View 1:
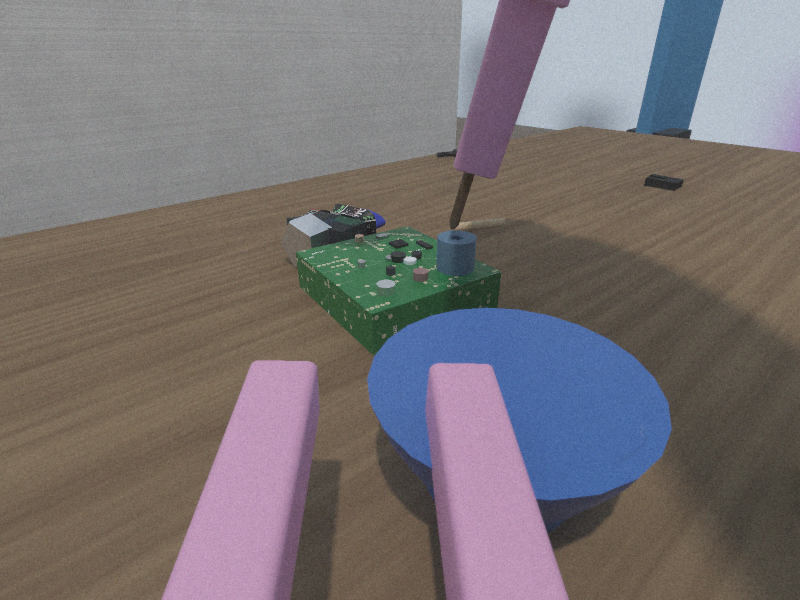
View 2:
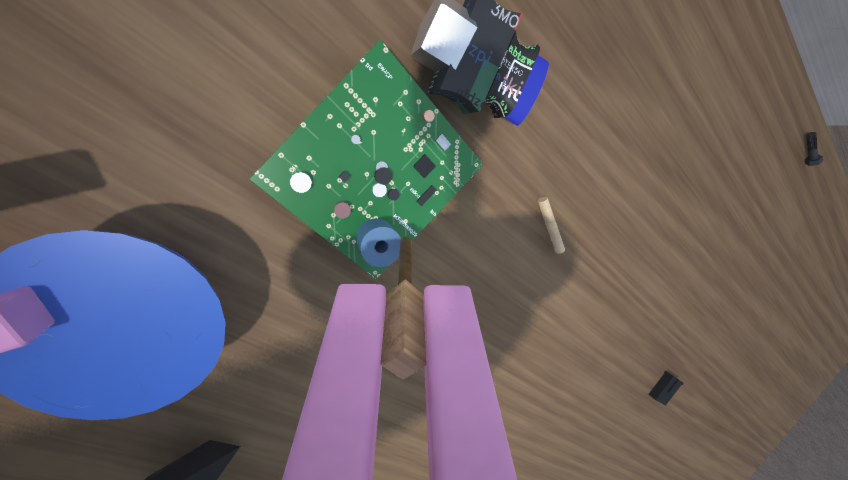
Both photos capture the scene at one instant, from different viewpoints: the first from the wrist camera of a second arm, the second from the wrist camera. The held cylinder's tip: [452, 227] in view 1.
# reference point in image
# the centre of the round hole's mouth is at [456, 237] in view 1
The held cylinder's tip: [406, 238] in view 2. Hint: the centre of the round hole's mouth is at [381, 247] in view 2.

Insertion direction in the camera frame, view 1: [0.00, 0.88, 0.48]
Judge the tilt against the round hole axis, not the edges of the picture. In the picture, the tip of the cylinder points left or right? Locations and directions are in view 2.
right
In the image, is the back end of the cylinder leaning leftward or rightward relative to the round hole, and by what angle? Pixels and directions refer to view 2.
Leftward, 15°
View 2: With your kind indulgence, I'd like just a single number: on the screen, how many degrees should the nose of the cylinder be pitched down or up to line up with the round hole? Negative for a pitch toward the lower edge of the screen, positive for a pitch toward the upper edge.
-13°
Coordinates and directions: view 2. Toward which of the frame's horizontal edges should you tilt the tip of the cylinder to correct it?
Toward the bottom edge
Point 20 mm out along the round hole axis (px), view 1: [459, 191]
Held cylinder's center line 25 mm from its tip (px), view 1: [467, 179]
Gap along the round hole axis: 0.5 mm
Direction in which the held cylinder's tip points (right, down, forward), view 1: [-0.16, 0.68, 0.71]
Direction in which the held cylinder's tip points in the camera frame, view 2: [-0.04, -0.50, 0.86]
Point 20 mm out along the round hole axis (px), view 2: [392, 265]
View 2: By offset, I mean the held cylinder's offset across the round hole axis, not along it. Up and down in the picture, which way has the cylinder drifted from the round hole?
Up
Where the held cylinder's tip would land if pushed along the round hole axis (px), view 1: [452, 228]
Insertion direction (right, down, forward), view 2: [-0.31, -0.29, 0.91]
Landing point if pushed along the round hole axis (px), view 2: [405, 238]
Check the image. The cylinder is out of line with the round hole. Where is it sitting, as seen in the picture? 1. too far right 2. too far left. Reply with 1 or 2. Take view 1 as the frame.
2
